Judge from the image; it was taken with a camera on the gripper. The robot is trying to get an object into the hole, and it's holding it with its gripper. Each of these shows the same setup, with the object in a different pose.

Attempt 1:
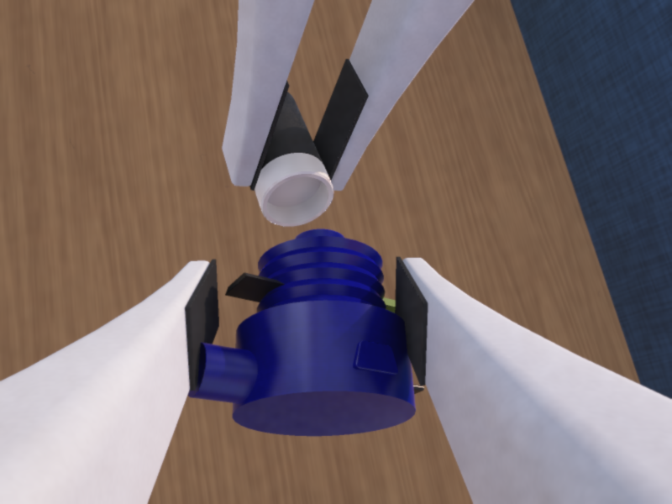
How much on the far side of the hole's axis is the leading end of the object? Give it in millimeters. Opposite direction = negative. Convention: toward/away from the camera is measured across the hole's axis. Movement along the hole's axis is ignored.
-5
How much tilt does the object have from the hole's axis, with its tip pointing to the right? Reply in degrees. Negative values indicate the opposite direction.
17
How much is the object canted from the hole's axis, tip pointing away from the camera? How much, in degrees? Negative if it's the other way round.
-8
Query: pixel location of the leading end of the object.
(319, 242)

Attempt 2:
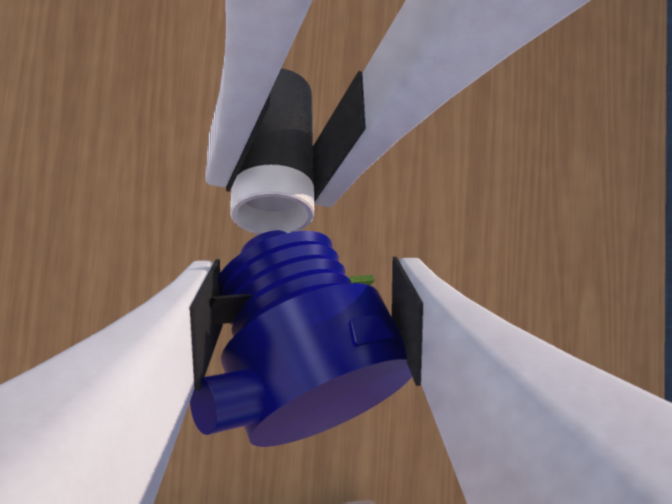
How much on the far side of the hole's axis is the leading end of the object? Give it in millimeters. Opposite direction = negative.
2
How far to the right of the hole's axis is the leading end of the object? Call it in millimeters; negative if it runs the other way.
-1
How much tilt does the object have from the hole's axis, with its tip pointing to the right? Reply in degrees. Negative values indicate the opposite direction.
-22
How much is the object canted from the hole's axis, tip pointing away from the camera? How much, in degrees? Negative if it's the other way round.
3
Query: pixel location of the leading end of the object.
(265, 246)
